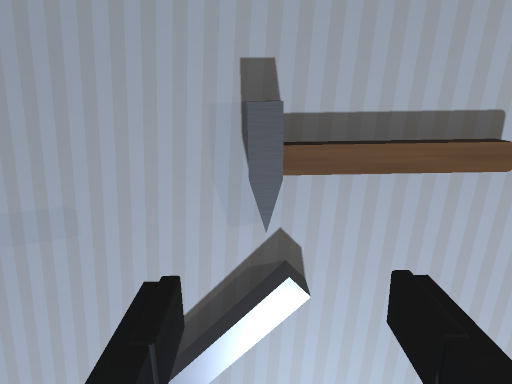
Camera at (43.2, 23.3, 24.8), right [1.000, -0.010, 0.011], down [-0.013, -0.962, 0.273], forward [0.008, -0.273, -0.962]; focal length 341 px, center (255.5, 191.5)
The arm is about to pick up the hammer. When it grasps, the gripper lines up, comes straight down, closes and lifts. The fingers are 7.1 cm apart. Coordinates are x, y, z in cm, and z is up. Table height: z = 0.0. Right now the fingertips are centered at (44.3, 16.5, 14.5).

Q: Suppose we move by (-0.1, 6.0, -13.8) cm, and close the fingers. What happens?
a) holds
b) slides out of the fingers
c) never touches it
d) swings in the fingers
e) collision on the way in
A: a

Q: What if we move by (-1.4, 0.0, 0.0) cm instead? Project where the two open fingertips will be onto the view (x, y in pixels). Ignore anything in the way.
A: (142, 302) and (347, 297)

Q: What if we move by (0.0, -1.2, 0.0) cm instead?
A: (185, 330) and (385, 325)
